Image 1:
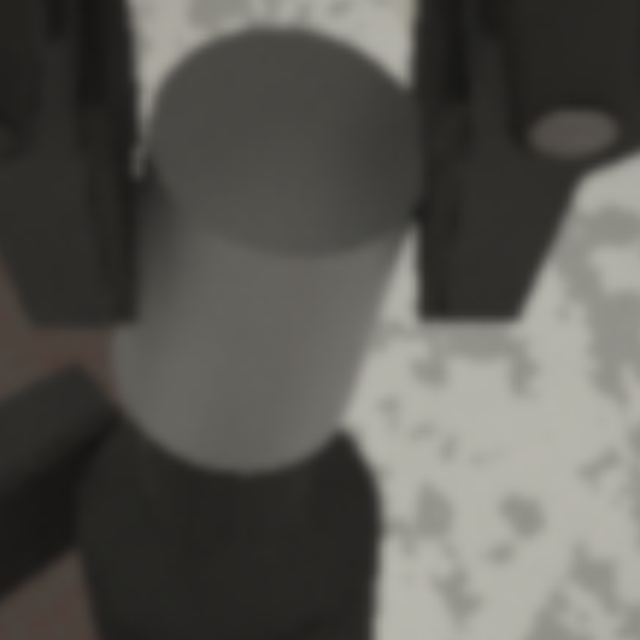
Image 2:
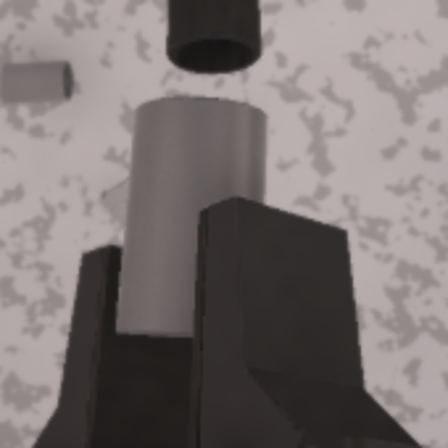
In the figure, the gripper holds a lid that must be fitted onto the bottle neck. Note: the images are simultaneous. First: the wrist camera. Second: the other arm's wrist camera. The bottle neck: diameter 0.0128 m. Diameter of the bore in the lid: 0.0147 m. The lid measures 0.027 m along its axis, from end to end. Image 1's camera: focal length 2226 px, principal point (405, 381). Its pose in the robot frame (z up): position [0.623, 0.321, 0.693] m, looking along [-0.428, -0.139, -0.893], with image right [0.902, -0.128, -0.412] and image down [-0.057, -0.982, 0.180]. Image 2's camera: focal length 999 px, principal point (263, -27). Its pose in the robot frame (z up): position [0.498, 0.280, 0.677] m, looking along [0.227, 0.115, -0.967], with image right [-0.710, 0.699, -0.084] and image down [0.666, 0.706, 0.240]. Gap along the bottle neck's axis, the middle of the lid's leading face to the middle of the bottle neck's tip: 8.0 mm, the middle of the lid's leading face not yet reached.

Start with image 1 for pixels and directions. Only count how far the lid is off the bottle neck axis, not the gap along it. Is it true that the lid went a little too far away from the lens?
No

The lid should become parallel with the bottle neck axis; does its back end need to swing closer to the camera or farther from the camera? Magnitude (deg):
Closer, 1.1°

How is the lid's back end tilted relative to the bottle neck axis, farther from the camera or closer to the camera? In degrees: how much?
Farther, 1.1°

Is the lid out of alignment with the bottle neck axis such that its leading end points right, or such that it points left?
Left

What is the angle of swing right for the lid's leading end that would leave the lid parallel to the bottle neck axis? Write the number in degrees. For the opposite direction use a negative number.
+8.5
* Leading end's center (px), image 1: (236, 365)
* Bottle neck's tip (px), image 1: (222, 402)
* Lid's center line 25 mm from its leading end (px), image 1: (286, 157)
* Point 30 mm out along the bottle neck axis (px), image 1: (207, 175)
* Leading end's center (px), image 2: (201, 113)
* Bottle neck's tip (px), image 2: (214, 56)
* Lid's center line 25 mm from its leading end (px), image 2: (189, 317)
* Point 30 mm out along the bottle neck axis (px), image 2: (219, 286)
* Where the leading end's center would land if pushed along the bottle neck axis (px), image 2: (200, 56)
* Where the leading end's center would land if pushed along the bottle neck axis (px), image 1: (239, 418)

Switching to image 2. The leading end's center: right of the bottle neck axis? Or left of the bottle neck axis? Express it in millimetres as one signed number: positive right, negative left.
-1.8

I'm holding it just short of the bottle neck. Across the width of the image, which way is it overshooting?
To the left.
